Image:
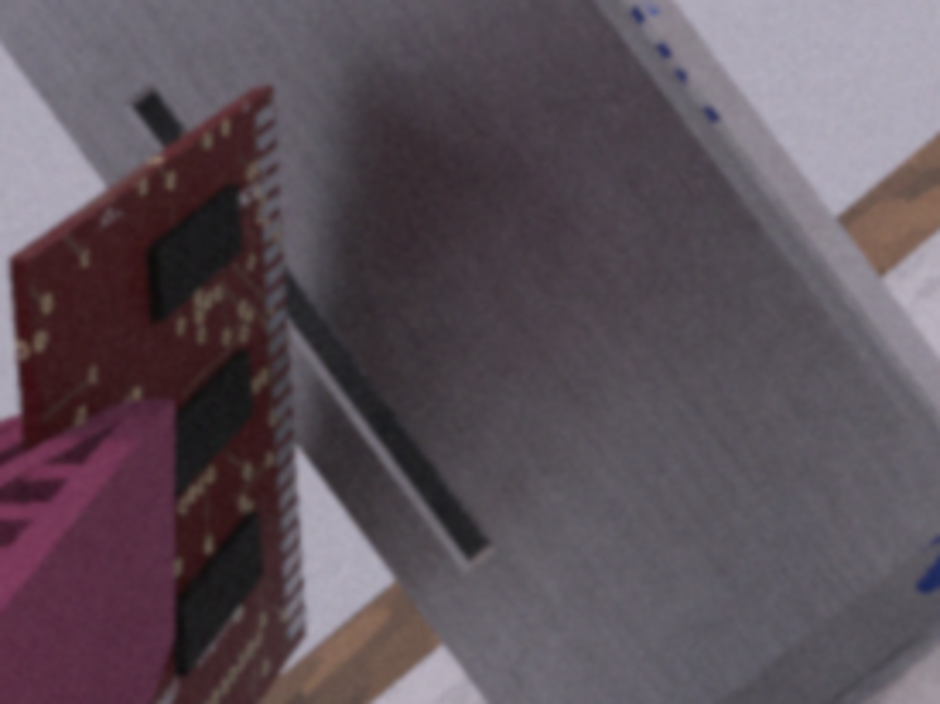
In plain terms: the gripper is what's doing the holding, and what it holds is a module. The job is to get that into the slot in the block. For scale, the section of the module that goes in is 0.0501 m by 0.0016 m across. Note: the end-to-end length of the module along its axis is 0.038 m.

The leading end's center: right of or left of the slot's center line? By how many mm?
Left, 1 mm
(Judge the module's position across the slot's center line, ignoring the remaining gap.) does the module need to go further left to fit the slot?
no
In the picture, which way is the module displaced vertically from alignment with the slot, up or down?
Down
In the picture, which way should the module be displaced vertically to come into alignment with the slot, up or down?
Up
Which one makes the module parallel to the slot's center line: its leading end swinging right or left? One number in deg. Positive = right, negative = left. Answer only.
+0.5
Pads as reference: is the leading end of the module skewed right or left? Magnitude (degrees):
Right, 1.7°
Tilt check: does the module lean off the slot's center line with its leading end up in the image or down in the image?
Up
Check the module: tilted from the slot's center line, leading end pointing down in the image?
No
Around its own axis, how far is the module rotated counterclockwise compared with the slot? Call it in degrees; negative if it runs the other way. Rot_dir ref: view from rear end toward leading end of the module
-36.1
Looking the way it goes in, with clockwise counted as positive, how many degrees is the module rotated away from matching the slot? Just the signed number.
+36.1
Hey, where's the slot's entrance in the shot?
(307, 327)
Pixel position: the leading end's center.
(282, 363)
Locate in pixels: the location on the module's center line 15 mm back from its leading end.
(204, 447)
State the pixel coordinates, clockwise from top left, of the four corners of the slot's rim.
(128, 107), (150, 90), (488, 548), (466, 565)
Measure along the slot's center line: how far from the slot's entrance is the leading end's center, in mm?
3 mm
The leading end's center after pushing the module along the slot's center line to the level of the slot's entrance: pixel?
(298, 351)
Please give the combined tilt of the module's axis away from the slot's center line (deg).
7.6°
